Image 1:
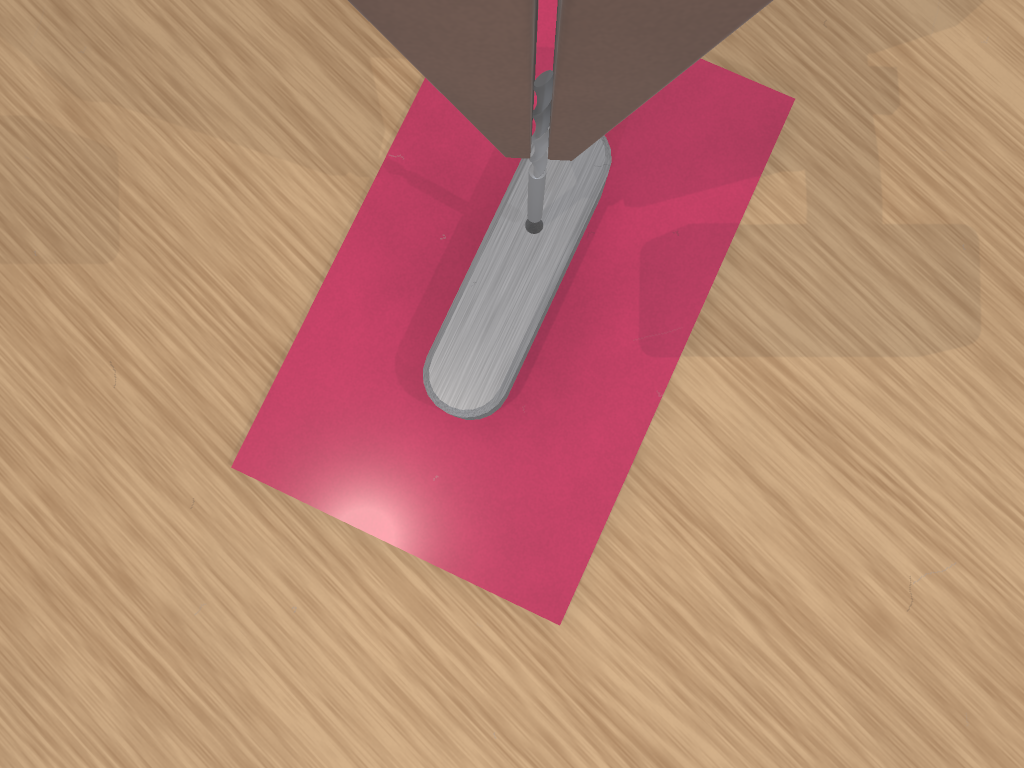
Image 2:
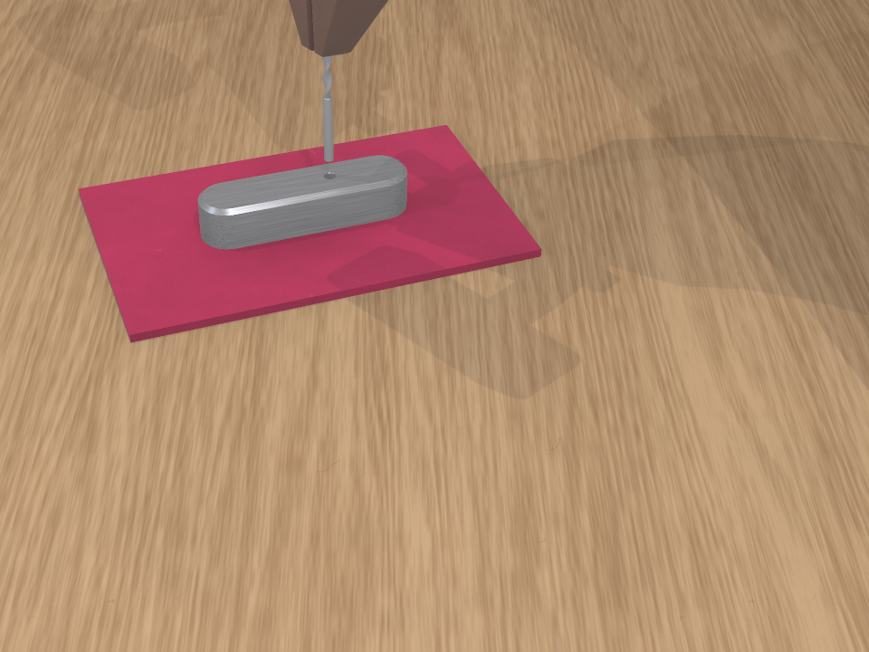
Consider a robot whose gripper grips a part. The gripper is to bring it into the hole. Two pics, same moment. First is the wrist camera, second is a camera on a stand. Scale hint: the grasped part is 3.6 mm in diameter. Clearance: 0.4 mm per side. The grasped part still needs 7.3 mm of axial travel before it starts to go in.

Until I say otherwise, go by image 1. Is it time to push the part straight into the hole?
Yes. It's lined up and straight, so slide it straight in.
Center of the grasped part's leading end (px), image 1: (534, 215)
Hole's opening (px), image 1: (534, 224)
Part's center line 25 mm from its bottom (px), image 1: (537, 174)
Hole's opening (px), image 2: (329, 176)
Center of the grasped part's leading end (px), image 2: (328, 160)
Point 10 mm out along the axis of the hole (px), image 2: (329, 153)
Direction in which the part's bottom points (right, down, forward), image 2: [-0.03, 0.77, 0.64]
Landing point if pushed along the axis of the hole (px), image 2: (329, 176)
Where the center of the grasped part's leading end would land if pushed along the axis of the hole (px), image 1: (534, 225)
